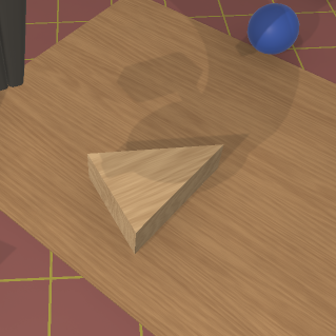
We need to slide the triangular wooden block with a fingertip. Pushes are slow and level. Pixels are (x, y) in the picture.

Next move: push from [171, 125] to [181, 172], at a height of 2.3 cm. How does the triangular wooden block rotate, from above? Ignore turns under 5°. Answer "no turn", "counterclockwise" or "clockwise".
clockwise
